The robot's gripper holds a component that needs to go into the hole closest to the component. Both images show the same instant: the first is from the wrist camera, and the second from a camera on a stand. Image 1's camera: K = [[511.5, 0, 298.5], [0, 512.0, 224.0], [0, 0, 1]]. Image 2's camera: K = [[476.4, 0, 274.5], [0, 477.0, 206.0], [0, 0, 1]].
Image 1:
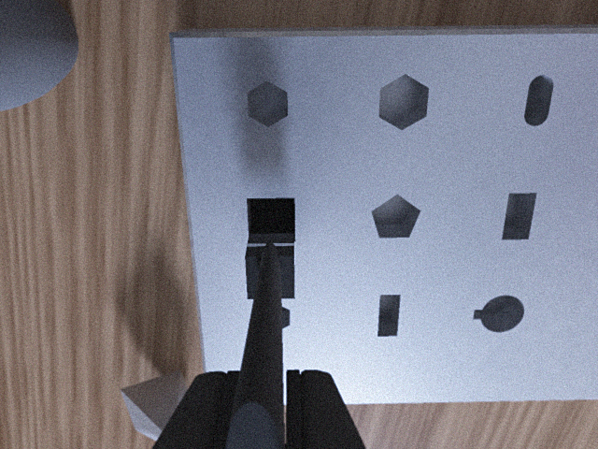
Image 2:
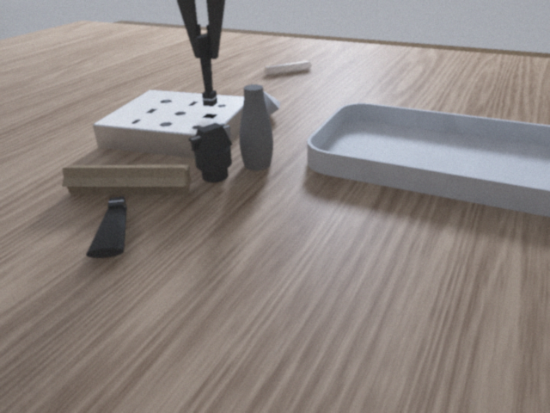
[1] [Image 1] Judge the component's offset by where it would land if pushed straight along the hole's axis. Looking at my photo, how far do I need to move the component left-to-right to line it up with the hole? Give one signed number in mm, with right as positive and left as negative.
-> -0.8 mm
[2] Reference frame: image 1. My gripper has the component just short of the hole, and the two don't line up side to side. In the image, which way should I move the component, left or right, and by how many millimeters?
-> Left, 0.8 mm
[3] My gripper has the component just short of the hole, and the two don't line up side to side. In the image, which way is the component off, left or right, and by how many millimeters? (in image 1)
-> Right, 0.8 mm
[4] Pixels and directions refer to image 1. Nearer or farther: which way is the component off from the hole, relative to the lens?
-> Farther
